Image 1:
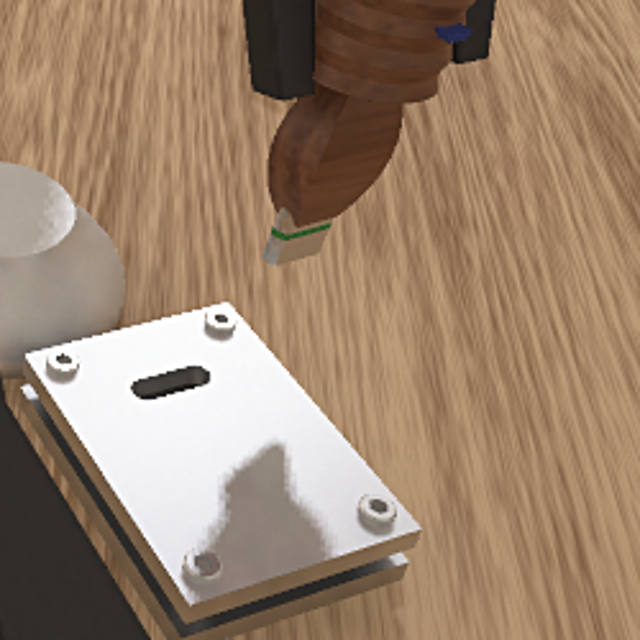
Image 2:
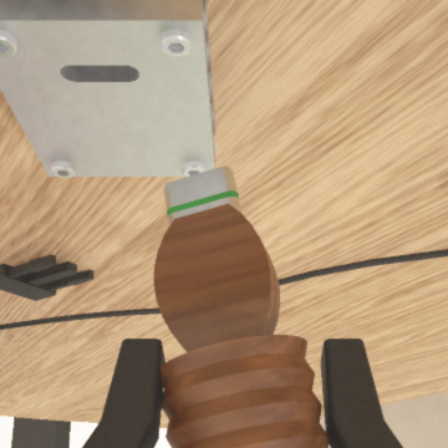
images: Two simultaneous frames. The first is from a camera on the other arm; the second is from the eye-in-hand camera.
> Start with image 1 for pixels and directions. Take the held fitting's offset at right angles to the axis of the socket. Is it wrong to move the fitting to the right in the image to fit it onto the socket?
Yes

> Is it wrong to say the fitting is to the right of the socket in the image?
No

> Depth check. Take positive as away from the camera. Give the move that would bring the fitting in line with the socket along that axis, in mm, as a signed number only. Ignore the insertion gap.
-14.4

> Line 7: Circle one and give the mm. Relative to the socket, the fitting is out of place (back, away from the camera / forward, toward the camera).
Back, away from the camera, 14.4 mm

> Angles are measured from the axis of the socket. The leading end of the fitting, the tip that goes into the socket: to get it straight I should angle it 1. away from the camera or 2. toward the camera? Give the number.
1

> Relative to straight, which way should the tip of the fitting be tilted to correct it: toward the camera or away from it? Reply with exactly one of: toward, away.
away

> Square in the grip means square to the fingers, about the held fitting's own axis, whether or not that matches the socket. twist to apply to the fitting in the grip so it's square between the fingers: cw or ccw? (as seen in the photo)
cw

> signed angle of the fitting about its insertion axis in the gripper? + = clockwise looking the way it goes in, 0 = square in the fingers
-13°

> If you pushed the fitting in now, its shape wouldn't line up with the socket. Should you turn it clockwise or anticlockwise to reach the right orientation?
Turn it clockwise.

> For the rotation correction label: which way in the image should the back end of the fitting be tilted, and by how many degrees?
Left, 6°

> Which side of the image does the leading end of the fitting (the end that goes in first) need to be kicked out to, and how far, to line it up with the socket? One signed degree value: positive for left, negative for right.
-6°

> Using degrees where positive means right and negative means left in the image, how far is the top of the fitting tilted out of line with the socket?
6°
